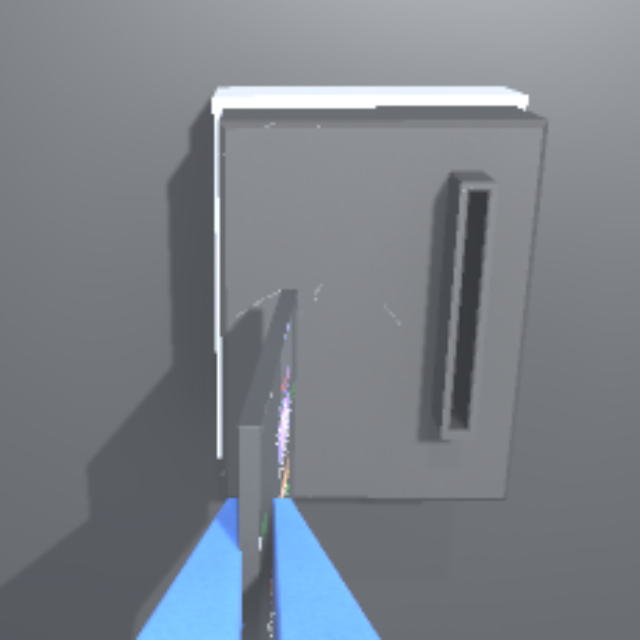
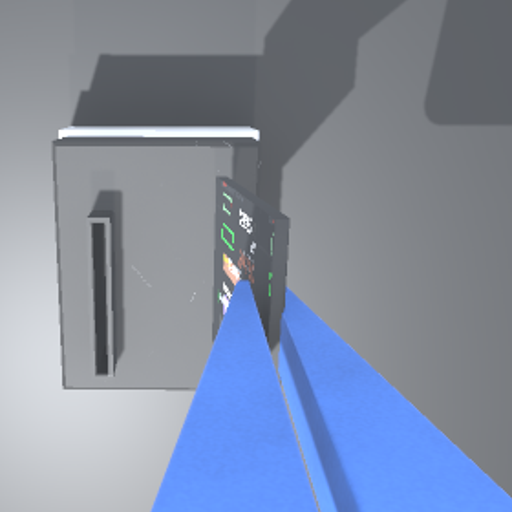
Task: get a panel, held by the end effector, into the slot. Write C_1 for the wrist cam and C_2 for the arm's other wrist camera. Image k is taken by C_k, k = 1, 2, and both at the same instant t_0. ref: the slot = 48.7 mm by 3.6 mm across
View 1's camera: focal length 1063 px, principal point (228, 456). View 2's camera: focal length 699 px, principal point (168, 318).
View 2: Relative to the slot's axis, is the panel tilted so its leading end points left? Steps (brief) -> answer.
Leading end at (219, 260)
50 mm back along its center line: (254, 312)
If it were straight, that would be at (232, 311)
The difference has a component of 22.1 px right
At about 4.55 px/mm, that's 22.1 / 4.55 = 4.9 mm
Its back end leans asin(4.9 / 50) = 6° that way, so its leading end points left
So: yes
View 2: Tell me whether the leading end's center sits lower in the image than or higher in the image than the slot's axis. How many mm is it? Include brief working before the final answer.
Leading end at (219, 260), slot at (100, 301)
Gap along the axis ≈ 11.0 mm
Pushed straight in, it lands at (216, 252)
Its miss has a component of 49.1 px up in the image
Scale that way ≈ 3.17 px/mm
Offset = 49.1 / 3.17 = 15.5 mm
So: 15.5 mm higher
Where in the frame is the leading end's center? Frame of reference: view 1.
(287, 410)
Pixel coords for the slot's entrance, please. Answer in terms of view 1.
(468, 317)
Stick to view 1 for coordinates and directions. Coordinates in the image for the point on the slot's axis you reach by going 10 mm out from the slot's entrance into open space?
(477, 331)
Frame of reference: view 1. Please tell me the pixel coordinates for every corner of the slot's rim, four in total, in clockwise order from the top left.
(469, 191), (488, 191), (467, 431), (450, 431)
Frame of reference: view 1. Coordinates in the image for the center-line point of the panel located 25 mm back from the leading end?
(276, 460)
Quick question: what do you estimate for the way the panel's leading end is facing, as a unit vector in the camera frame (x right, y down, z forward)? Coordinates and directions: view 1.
[0.13, -0.39, 0.91]
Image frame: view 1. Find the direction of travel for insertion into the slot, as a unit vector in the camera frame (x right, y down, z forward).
[0.03, -0.40, 0.92]
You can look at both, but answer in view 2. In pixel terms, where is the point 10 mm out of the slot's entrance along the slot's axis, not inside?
(96, 311)
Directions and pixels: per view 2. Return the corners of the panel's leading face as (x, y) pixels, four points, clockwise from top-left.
(216, 176), (226, 176), (221, 339), (212, 339)
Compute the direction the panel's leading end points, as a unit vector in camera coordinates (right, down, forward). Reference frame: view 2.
[-0.09, -0.30, 0.95]
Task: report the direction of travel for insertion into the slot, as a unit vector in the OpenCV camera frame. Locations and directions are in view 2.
[0.01, -0.30, 0.95]
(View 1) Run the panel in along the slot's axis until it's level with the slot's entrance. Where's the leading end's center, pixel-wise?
(286, 390)
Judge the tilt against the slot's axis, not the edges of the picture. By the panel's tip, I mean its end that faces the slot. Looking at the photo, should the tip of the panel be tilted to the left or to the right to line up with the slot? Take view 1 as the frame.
To the left.
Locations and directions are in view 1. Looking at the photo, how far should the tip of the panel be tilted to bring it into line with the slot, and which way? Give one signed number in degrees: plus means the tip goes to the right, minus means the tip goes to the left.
-5°
